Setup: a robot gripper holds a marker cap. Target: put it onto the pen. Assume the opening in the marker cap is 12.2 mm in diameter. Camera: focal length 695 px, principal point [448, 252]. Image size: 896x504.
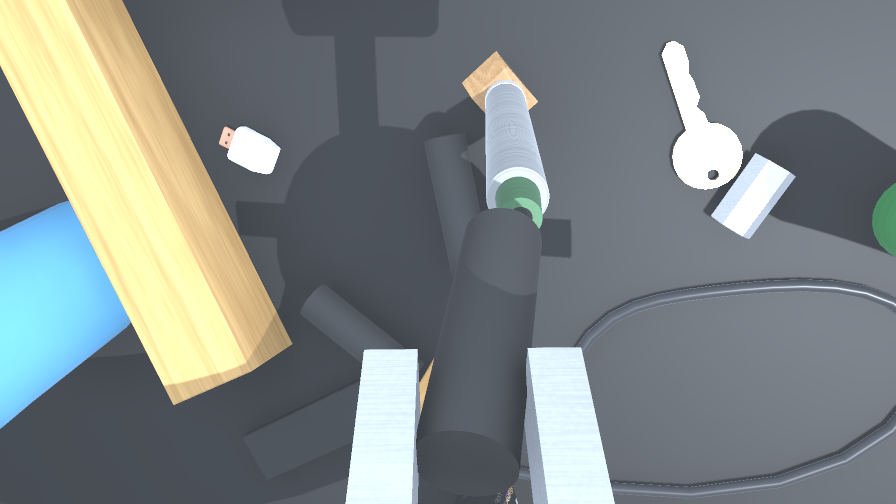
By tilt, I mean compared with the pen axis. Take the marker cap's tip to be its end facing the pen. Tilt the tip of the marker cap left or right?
Left

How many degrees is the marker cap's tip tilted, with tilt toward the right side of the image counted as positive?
9°

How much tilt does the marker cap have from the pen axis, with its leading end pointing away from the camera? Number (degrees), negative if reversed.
-14

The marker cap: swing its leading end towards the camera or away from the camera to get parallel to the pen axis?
away

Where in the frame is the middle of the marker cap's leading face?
[502, 238]

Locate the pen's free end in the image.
[522, 233]

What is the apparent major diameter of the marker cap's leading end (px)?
78 px

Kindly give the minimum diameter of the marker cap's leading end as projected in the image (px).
61 px

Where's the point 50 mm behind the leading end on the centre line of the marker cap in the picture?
[468, 440]

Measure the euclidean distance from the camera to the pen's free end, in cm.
14.6 cm

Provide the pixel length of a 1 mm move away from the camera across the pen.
4.4

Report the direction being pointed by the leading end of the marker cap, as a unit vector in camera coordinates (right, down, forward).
[0.16, -0.62, 0.77]

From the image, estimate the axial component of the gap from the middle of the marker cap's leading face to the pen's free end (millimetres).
2.2 mm

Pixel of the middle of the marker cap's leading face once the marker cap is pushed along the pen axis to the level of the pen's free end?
[502, 234]
